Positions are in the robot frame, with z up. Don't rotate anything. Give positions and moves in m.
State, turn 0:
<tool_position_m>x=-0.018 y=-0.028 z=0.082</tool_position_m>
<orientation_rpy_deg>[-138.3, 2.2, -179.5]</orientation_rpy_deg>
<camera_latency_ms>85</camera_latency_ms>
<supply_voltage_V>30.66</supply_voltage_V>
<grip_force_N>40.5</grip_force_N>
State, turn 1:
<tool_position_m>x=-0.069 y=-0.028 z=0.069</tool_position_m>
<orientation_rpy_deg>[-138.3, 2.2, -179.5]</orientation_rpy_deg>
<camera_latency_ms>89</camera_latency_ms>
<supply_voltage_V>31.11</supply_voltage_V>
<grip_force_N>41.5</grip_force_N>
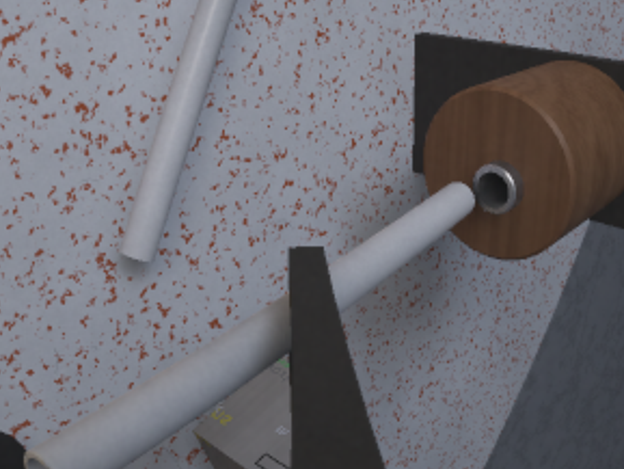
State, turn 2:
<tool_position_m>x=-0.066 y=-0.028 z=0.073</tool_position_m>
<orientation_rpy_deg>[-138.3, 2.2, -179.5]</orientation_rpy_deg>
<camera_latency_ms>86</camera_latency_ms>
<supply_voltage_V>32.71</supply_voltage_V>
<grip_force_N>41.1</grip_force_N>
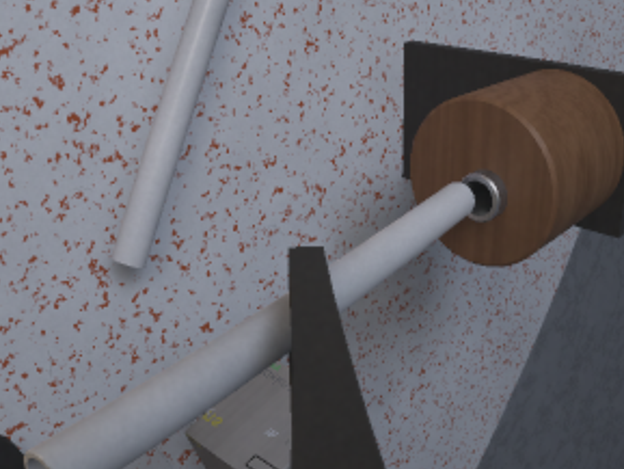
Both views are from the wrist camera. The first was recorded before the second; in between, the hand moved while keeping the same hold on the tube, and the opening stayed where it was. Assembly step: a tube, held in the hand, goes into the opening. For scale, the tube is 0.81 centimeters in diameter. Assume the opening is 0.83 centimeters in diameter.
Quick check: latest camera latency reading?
86 ms
